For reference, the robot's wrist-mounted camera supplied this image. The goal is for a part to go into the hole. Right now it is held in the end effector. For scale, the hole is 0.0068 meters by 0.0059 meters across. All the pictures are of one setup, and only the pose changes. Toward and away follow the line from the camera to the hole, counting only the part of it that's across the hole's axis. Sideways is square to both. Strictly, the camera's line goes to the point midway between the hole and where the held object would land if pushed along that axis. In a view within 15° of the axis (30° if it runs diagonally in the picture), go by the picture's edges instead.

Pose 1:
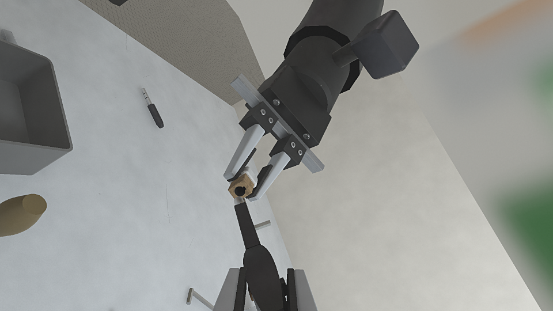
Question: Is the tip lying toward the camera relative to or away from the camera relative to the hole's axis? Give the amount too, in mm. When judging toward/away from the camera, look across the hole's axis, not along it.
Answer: Away, 2.1 mm
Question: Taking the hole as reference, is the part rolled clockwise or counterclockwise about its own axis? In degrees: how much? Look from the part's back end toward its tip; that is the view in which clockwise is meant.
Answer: Clockwise, 20°
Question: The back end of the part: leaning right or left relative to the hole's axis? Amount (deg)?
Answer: Right, 16°
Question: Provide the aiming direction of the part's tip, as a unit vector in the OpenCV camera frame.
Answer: [-0.24, -0.29, 0.93]

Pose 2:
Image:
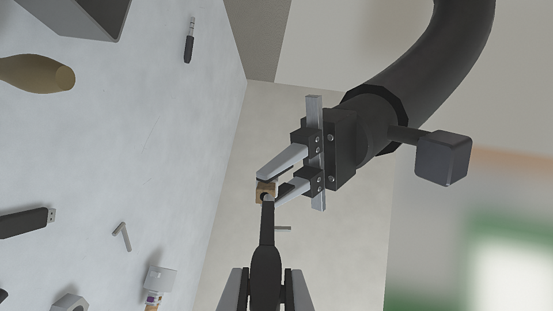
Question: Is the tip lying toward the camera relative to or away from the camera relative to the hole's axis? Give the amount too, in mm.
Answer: Toward, 3.6 mm
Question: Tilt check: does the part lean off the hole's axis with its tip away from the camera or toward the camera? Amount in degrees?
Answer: Toward, 3°
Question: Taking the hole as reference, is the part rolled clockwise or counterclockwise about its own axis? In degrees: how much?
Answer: 0°
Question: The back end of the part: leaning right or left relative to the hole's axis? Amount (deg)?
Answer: Right, 4°
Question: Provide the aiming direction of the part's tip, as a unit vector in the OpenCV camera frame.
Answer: [0.00, -0.31, 0.95]

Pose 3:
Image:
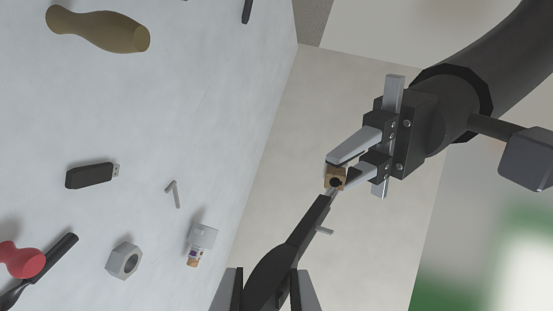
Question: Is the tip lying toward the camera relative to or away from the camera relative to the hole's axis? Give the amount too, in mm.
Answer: Toward, 0.8 mm
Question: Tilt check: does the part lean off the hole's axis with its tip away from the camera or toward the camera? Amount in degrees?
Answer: Toward, 4°
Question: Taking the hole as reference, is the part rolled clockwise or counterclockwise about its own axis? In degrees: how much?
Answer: Counterclockwise, 4°
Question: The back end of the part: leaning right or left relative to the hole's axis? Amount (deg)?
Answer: Left, 17°
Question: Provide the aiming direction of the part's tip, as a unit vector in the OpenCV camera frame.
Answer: [0.47, -0.39, 0.79]

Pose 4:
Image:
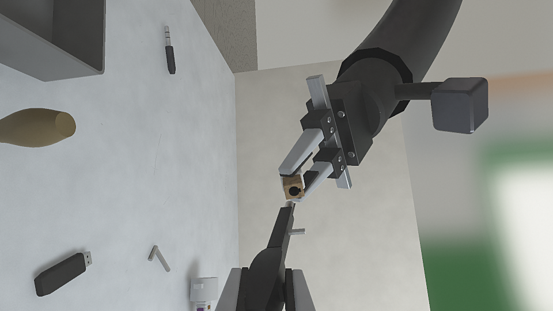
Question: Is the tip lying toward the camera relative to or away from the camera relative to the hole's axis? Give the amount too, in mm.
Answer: Away, 4.3 mm
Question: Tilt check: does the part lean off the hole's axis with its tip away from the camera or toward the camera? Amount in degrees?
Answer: Away, 5°
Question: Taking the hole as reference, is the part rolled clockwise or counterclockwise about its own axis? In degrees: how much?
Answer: Clockwise, 2°
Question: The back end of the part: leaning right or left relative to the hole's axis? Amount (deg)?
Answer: Left, 9°
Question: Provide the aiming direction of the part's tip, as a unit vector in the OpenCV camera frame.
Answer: [0.16, -0.25, 0.95]

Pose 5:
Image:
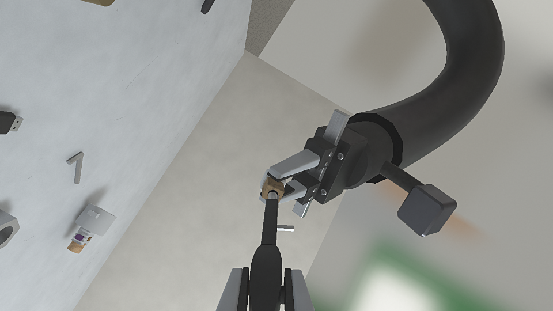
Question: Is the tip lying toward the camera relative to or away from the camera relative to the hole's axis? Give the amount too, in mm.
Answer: Toward, 3.7 mm
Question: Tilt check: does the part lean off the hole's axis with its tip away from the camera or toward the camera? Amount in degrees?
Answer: Toward, 1°
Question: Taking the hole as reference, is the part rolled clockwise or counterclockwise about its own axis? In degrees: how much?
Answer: Counterclockwise, 23°
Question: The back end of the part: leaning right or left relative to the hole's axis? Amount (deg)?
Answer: Left, 2°
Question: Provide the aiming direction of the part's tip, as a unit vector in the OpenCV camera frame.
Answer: [0.03, -0.33, 0.94]

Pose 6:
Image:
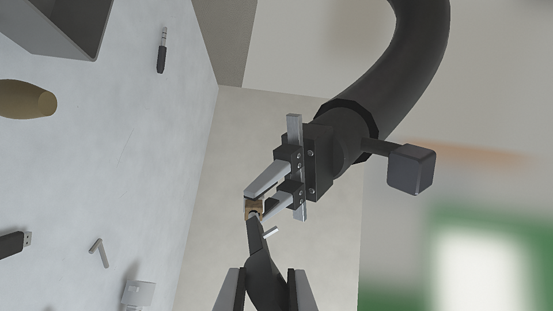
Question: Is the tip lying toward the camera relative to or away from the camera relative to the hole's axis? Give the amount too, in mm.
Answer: Toward, 6.8 mm
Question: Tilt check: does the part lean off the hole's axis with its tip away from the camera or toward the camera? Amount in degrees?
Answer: Away, 6°
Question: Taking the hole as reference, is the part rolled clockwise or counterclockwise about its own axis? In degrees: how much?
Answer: Counterclockwise, 31°
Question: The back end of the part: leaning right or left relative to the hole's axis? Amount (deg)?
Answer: Right, 5°
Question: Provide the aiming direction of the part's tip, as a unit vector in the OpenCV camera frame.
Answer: [-0.13, -0.15, 0.98]

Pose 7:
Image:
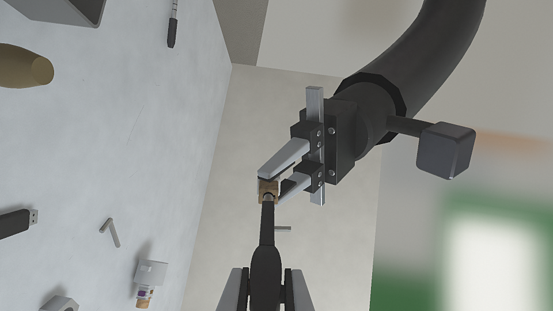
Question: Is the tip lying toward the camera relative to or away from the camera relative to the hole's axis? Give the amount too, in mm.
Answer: 0.0 mm
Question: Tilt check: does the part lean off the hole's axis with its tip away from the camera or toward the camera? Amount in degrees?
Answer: 0°
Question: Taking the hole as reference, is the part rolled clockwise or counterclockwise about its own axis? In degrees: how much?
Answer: 0°
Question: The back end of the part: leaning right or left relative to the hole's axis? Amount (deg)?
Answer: 0°
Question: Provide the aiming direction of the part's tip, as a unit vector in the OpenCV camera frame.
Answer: [0.00, -0.31, 0.95]
